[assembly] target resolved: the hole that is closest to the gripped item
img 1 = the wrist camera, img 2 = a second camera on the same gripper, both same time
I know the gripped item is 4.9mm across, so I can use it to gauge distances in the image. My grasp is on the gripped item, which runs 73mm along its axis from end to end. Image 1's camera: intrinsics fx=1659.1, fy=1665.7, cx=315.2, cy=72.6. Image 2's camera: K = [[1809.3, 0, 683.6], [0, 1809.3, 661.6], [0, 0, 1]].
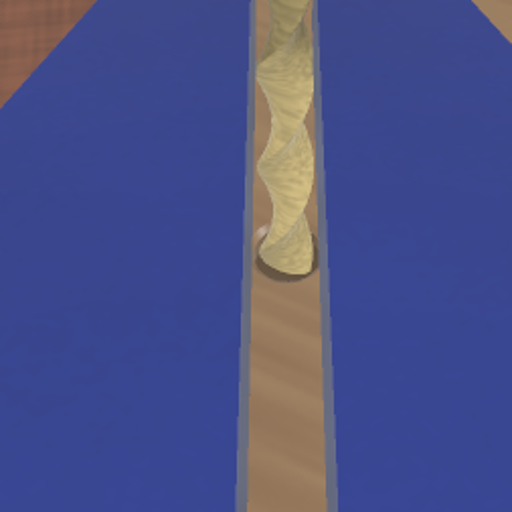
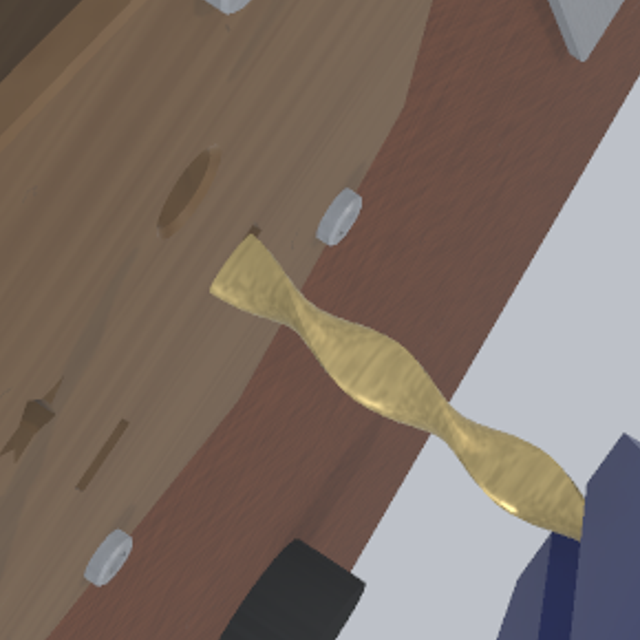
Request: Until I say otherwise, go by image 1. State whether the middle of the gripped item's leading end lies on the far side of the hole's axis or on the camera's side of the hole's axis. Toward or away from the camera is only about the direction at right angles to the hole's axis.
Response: Camera's side

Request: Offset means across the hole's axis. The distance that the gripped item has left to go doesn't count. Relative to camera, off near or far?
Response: Near

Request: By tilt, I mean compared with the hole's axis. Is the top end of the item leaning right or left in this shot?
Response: Right.

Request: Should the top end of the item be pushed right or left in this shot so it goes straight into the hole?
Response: Left.

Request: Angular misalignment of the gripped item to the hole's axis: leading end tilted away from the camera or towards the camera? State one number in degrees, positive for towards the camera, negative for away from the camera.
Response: -1
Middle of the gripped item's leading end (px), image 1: [285, 262]
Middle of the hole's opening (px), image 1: [288, 250]
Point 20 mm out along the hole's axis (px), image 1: [277, 111]
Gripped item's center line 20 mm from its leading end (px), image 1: [284, 119]
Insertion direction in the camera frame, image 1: [0.03, 0.68, 0.73]
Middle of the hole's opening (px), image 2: [189, 192]
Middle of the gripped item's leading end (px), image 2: [230, 263]
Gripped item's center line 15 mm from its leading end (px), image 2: [412, 398]
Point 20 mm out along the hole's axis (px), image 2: [431, 355]
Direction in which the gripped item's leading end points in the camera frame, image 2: [-0.80, -0.59, -0.08]
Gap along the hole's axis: 6.2 mm
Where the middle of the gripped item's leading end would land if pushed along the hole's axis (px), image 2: [150, 209]
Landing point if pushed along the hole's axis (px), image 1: [288, 302]
